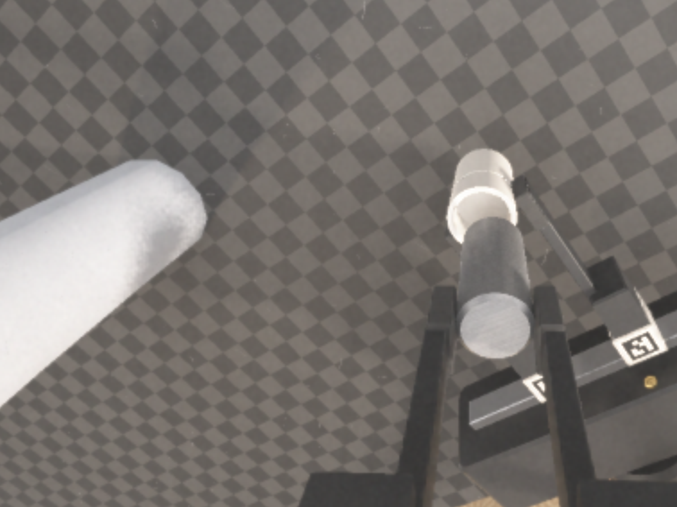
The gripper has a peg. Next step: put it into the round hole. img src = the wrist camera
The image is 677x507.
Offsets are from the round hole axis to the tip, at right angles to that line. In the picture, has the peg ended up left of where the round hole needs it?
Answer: No
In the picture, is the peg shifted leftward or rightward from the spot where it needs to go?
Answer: It's shifted rightward.
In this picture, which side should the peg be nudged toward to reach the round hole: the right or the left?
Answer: It should be nudged toward the left.
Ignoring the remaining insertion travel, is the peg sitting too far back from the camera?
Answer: Yes.
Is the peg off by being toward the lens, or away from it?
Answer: Away from the lens, 2.8 mm.
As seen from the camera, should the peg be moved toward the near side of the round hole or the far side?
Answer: near
